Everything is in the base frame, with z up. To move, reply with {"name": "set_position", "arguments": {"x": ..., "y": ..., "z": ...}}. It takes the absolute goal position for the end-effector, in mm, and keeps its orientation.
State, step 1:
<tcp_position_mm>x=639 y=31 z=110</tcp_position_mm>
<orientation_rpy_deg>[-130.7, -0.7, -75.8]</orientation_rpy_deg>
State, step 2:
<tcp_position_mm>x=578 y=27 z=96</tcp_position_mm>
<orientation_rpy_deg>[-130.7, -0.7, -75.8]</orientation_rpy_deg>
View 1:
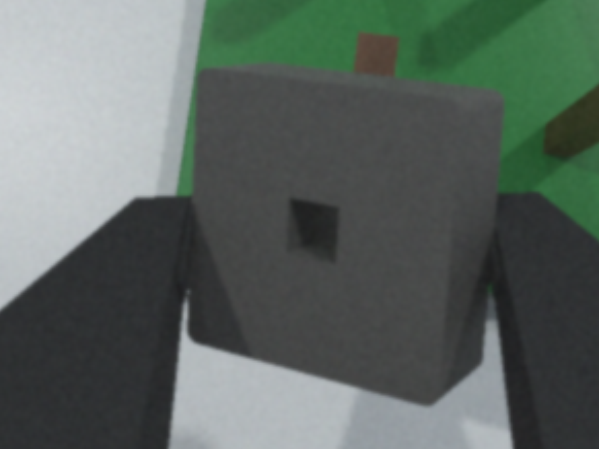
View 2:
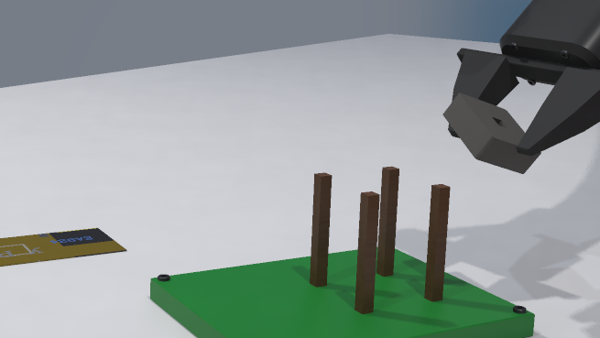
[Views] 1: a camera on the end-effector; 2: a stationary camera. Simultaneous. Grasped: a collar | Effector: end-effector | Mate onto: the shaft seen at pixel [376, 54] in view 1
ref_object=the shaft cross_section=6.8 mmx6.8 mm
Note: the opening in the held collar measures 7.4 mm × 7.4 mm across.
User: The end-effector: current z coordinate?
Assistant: 96

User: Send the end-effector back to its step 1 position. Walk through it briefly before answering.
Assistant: Now at x=578 y=27 z=96
Move by x=61 y=4 z=14
x: 578 + 61 = 639
y: 27 + 4 = 31
z: 96 + 14 = 110
Final answer: {"name": "set_position", "arguments": {"x": 639, "y": 31, "z": 110}}

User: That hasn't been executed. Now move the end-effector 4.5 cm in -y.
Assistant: {"name": "set_position", "arguments": {"x": 578, "y": -18, "z": 96}}
